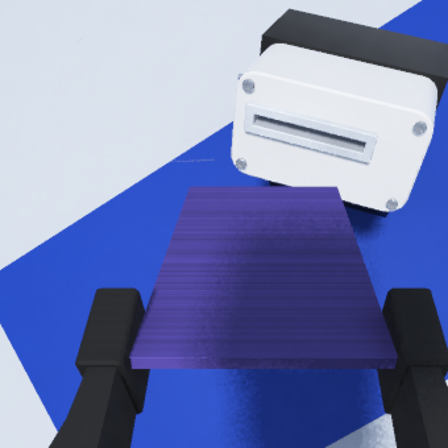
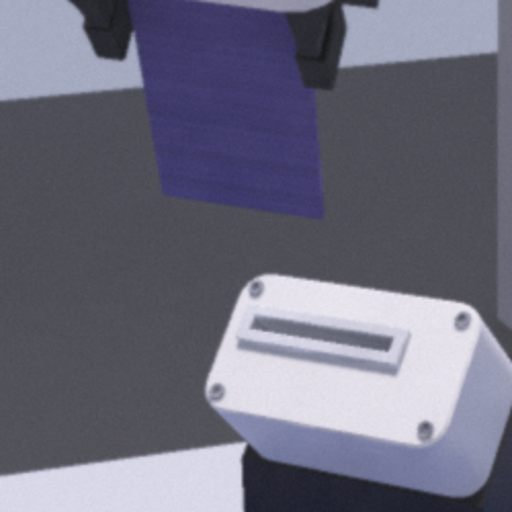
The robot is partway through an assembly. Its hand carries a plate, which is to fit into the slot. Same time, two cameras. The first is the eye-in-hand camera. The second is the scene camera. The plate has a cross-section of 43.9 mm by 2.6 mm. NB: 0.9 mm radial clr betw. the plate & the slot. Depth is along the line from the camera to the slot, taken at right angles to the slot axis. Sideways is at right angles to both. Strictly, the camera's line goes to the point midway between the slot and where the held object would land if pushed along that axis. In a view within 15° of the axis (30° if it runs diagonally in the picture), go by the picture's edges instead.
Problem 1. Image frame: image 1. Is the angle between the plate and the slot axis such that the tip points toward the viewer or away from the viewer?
Away

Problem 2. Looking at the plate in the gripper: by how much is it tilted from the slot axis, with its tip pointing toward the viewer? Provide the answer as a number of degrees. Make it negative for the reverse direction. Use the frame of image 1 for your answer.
-17

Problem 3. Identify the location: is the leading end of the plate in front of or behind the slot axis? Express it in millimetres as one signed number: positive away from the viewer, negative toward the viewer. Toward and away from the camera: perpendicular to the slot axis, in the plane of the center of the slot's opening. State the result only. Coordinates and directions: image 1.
-8

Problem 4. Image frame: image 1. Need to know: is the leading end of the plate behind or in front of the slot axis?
In front

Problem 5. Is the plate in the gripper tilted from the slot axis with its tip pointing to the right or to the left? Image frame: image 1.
Left

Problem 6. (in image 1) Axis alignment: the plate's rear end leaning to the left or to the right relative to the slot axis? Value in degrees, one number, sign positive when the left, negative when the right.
-11

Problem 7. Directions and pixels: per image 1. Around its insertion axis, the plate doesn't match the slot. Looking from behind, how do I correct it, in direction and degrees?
Clockwise by 9°

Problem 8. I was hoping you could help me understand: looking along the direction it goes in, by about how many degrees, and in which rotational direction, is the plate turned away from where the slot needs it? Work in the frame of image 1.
9° counterclockwise
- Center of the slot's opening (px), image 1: [307, 133]
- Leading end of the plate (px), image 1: [263, 190]
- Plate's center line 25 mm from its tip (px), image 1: [263, 225]
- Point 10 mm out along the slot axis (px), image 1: [301, 145]
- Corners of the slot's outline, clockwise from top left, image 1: [253, 114], [365, 143], [362, 153], [252, 125]
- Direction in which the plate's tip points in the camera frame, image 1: [0.00, -0.55, 0.83]
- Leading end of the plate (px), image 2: [243, 204]
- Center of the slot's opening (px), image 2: [319, 333]
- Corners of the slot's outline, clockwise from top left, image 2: [254, 315], [393, 337], [388, 351], [249, 328]
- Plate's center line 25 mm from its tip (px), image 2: [235, 144]
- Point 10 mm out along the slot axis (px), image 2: [306, 317]
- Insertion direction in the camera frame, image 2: [0.40, 0.46, 0.80]
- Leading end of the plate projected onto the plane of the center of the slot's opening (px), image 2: [325, 305]
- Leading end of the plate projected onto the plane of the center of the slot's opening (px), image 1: [308, 111]

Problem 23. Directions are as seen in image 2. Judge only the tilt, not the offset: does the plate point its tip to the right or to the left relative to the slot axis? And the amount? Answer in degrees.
Left, 19°

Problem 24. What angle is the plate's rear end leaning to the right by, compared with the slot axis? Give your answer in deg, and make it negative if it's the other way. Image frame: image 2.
19
